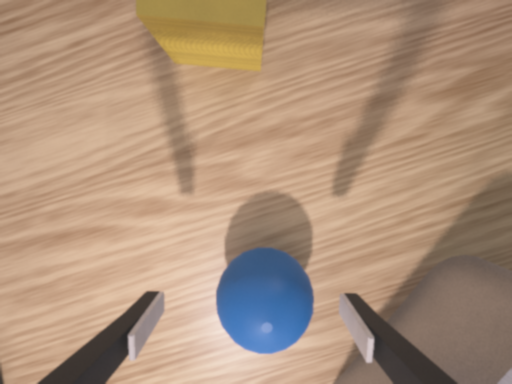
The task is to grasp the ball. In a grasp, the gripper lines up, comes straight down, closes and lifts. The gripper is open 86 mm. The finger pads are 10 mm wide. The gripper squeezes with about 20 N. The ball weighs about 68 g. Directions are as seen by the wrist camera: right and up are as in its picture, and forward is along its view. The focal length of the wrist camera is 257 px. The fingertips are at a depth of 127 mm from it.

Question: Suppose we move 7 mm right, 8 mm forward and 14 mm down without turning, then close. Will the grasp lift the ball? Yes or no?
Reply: No

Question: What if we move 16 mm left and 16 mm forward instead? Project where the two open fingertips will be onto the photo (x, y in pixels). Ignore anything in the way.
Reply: (145, 289) and (301, 290)

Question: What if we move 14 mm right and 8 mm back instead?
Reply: (188, 308) and (374, 310)

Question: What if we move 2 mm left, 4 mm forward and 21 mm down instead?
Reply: (162, 340) and (332, 341)

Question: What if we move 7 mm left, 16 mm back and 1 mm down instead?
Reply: (135, 318) and (334, 320)
